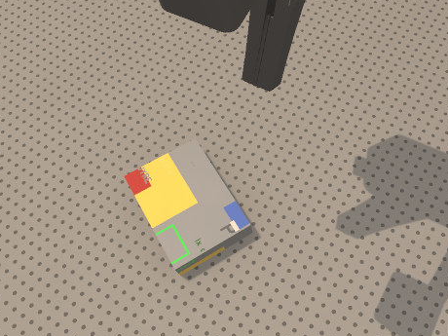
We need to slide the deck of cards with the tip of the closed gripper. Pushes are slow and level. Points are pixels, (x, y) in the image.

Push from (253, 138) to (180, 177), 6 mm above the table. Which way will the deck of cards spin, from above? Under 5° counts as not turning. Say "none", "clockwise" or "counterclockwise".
counterclockwise
